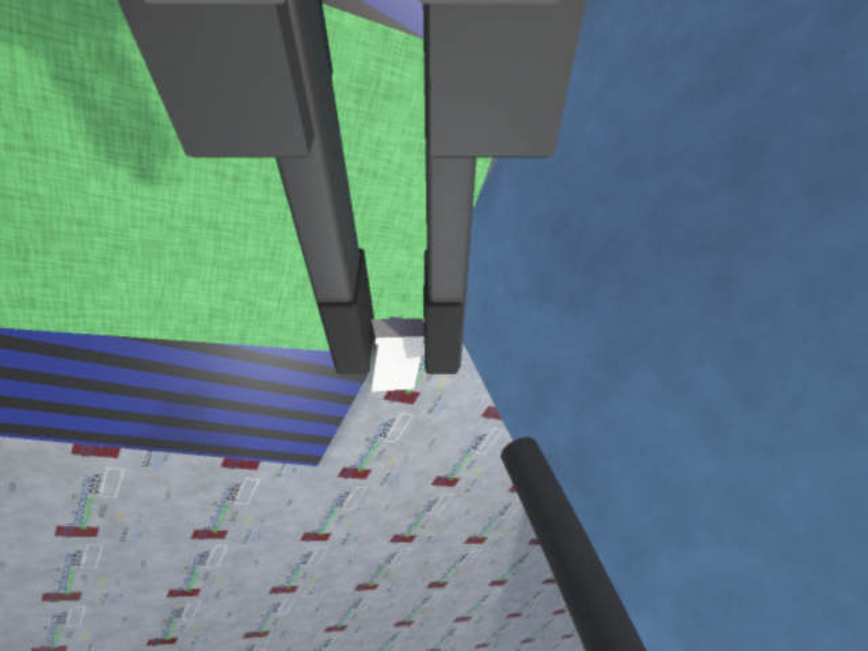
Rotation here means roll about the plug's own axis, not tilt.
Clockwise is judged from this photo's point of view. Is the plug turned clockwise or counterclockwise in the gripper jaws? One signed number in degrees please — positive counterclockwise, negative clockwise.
15

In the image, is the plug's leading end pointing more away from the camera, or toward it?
away

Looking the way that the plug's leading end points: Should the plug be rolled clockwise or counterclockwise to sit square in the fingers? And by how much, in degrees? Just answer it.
clockwise, 15°

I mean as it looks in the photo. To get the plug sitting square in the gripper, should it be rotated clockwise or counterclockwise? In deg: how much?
clockwise, 15°
